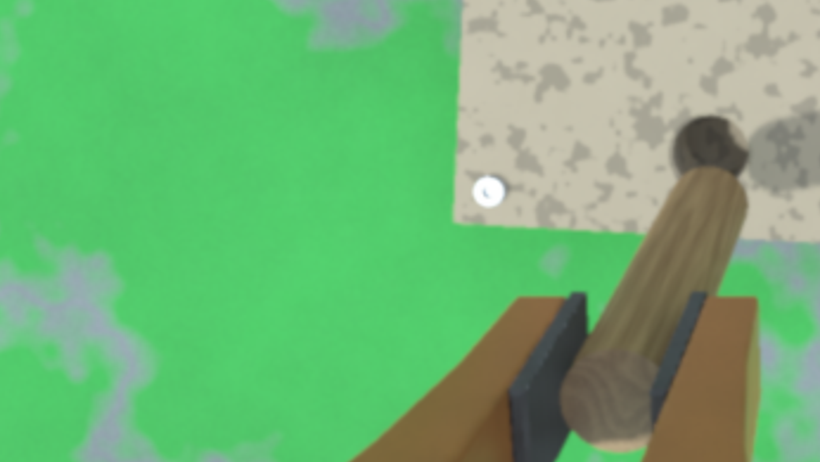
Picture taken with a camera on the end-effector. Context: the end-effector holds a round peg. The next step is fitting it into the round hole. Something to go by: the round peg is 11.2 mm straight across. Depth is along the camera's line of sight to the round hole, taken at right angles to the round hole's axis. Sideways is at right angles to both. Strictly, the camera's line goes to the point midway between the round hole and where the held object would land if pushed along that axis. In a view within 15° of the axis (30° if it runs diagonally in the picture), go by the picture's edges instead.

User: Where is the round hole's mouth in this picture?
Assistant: (710, 153)
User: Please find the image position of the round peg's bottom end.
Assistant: (708, 204)
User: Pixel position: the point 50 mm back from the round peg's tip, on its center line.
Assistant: (617, 398)
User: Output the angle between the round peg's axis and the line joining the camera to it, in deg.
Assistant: 24°
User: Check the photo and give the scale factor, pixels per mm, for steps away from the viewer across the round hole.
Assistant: 6.4
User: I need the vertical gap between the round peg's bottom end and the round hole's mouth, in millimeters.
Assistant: 15 mm
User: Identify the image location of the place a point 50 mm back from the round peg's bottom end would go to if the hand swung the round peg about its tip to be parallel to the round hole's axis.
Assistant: (636, 341)
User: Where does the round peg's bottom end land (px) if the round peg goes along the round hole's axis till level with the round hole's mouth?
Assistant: (723, 177)
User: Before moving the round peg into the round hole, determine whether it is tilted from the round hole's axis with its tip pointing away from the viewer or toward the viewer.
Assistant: toward
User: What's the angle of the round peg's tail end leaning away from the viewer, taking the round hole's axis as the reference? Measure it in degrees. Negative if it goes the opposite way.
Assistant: 7
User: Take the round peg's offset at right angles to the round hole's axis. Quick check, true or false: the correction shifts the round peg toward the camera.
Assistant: True
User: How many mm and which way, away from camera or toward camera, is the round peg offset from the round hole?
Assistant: 2 mm away from the camera.
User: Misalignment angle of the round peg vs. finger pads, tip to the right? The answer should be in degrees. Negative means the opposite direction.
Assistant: 0
